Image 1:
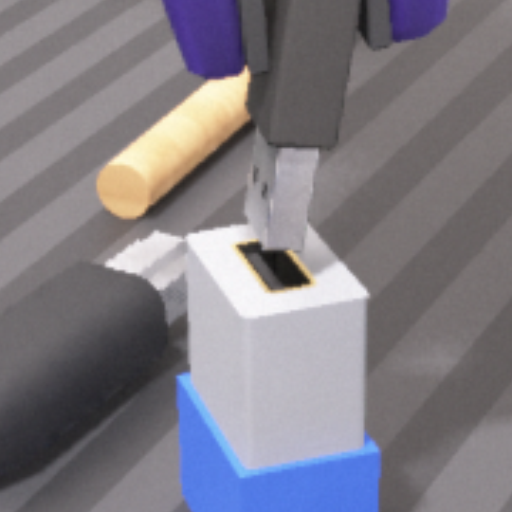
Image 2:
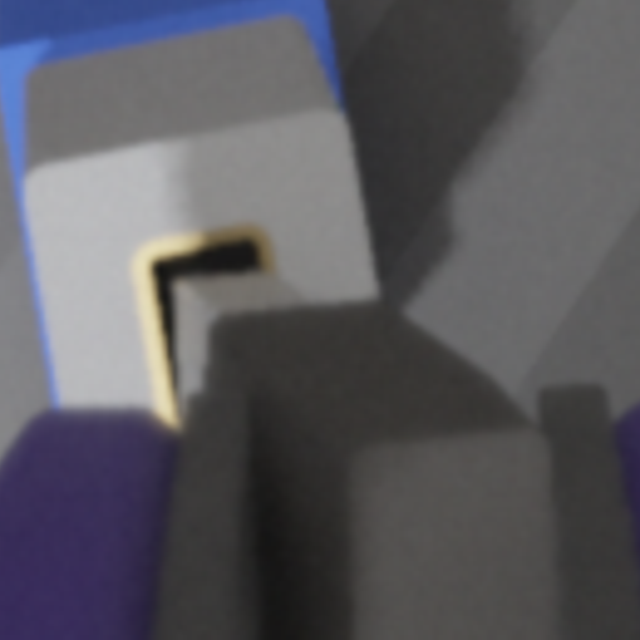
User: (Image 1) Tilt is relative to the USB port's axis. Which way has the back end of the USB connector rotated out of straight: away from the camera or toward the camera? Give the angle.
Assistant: Away from the camera, 6.6°
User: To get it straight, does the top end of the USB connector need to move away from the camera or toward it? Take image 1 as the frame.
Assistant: Toward
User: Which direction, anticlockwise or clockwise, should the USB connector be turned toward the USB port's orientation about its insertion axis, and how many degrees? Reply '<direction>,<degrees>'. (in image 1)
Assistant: anticlockwise,8.7
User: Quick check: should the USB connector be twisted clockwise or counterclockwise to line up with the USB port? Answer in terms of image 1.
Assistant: counterclockwise
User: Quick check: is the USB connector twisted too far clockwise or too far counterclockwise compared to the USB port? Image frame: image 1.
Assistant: clockwise
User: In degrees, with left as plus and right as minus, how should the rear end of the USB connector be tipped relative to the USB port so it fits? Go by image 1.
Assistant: +8.8°
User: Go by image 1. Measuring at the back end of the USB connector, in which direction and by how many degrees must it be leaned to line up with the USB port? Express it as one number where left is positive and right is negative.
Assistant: +8.8°
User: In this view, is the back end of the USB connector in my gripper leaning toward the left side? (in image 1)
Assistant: No
